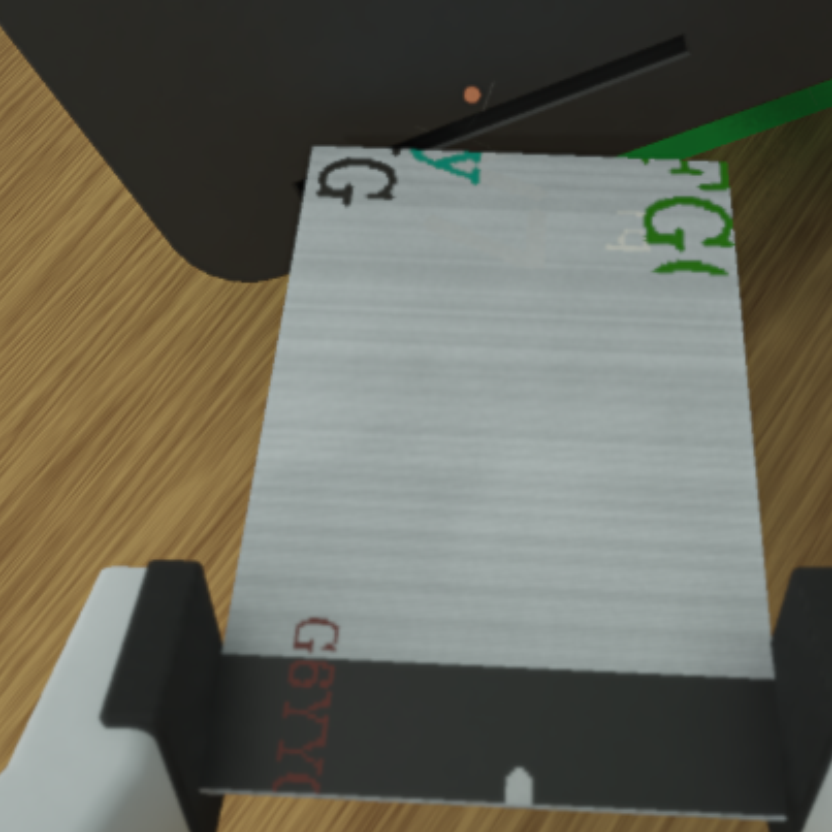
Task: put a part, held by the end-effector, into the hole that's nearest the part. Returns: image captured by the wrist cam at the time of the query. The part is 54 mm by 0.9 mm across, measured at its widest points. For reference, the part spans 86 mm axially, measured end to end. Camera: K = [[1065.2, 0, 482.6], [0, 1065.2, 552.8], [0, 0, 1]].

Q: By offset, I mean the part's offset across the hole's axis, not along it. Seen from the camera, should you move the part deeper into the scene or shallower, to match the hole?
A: Shallower
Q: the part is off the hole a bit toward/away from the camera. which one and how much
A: away, 0.8 mm
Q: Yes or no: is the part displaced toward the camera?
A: No
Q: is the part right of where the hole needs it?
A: yes
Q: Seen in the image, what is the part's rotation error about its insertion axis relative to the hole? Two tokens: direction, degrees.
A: clockwise 20
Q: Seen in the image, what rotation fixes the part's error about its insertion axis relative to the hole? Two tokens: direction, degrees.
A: anticlockwise 20
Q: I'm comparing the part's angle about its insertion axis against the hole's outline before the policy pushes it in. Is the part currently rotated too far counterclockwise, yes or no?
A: No.
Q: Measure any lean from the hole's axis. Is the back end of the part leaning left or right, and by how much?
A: Left, 8°
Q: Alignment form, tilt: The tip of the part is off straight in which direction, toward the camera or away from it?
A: The tip is off straight by 5° toward the camera.
